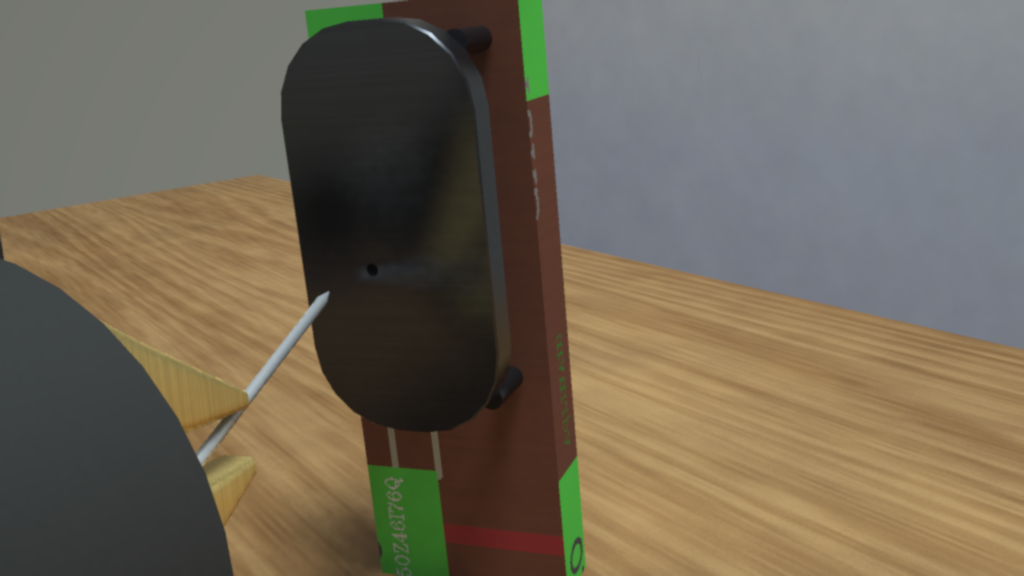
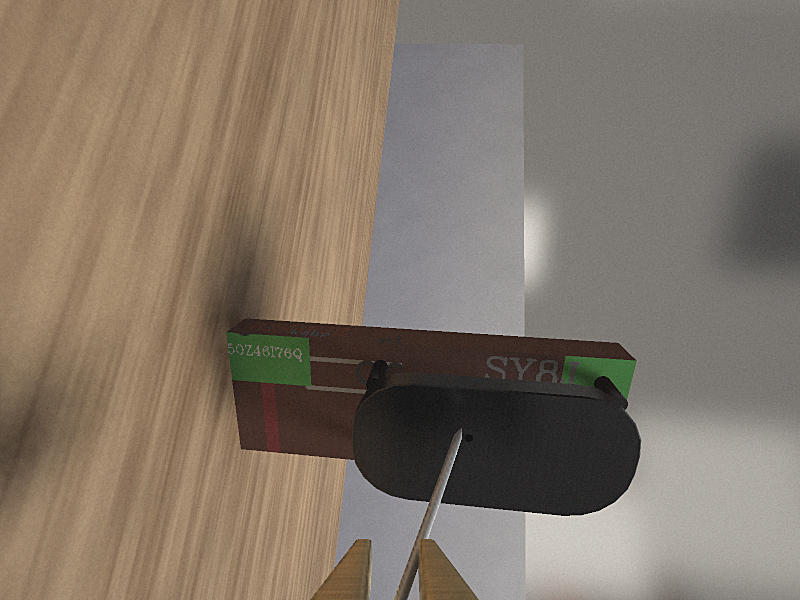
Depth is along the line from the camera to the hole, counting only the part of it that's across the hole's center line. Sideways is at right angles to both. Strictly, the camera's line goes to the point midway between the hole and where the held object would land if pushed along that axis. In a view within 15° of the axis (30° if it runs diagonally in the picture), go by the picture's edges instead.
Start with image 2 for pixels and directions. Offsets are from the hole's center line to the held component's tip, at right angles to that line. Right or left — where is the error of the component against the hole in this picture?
Left

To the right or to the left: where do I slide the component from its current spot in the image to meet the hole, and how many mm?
To the right, 2 mm

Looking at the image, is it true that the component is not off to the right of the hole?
Yes

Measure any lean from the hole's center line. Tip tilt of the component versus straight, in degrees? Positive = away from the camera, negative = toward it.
-2.4°

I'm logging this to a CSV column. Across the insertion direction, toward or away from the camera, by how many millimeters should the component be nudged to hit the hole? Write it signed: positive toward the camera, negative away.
-7

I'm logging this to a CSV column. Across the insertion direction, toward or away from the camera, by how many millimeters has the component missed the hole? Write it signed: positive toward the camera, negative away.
7

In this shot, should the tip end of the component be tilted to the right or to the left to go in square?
It should be tilted to the left.

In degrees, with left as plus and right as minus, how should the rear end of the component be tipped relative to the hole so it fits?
-15.2°

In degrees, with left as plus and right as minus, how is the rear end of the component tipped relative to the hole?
+15.2°
